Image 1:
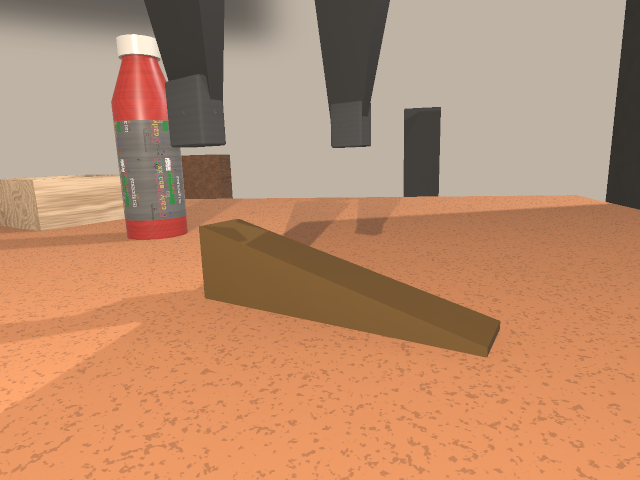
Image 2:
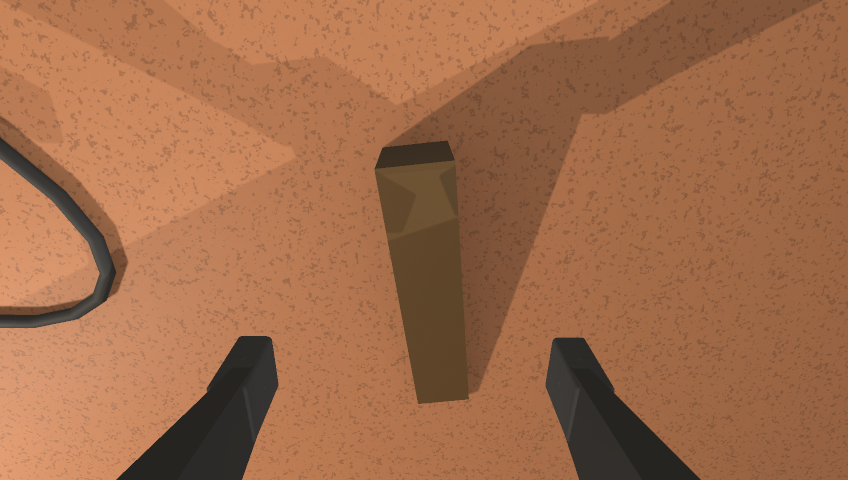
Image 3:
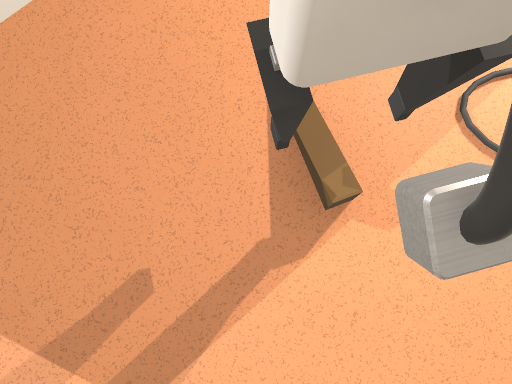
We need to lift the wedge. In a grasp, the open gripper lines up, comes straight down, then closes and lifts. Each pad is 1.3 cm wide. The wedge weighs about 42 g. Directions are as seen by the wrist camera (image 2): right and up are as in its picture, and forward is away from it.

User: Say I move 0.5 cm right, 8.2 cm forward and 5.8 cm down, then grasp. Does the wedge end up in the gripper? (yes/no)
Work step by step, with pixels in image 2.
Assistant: Open fingertips: [350, 439] and [506, 439]
Their height above the table: 1.0 cm
Way in: clear.
Between the pads: nothing. They close 3.4 cm to the side of it.
Answer: no

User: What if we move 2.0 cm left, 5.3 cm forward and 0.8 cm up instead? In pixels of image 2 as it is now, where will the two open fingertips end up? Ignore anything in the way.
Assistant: [272, 302] and [456, 303]

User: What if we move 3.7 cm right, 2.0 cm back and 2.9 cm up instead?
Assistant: [420, 249] and [750, 252]
